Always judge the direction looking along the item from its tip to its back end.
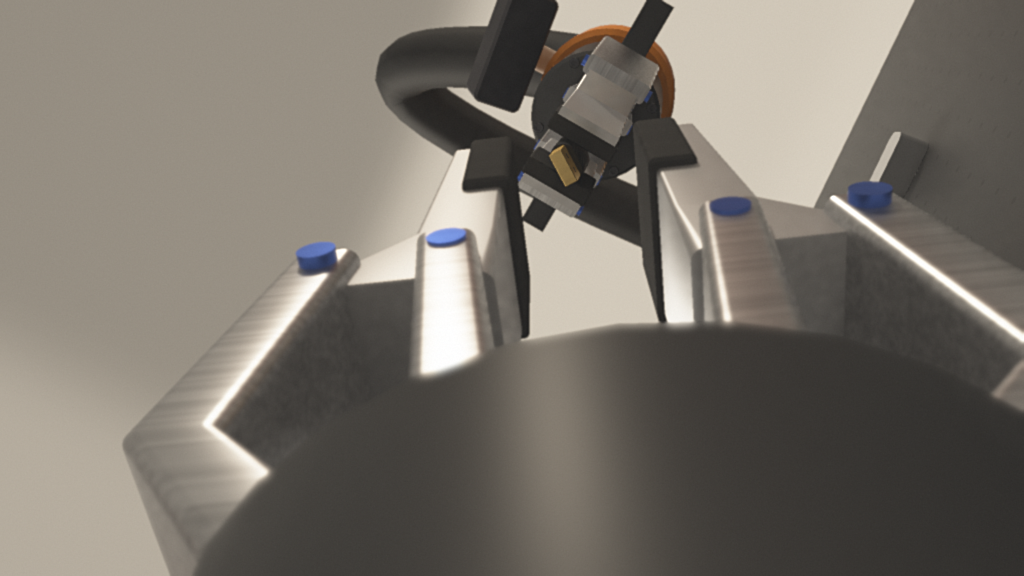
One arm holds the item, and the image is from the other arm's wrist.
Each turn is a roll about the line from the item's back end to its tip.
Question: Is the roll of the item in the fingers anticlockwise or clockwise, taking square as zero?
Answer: Clockwise
